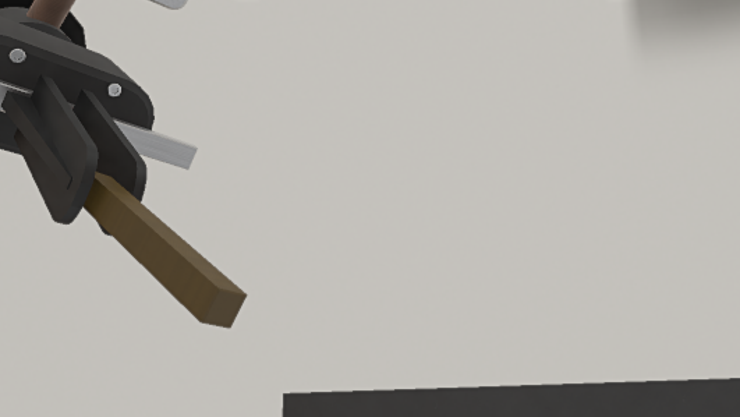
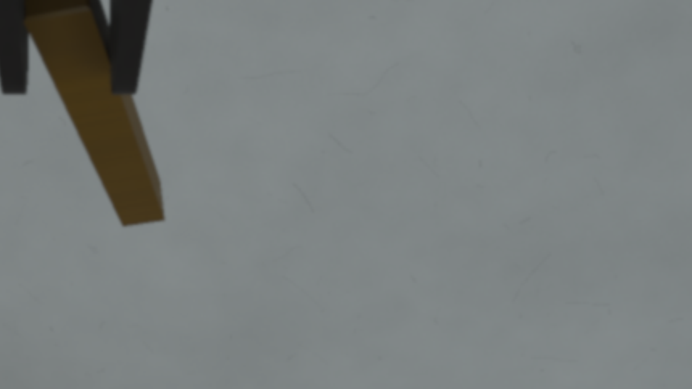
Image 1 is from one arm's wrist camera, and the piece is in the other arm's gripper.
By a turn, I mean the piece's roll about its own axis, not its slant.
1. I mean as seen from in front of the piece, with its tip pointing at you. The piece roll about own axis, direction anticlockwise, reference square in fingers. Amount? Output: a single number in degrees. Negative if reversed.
-4

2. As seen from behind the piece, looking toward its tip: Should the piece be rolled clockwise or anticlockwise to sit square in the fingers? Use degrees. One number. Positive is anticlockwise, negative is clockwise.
-4

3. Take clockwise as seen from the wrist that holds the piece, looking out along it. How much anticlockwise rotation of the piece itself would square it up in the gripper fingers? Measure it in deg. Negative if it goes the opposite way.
-4

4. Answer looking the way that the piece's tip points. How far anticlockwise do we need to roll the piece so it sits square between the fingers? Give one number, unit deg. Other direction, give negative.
-4
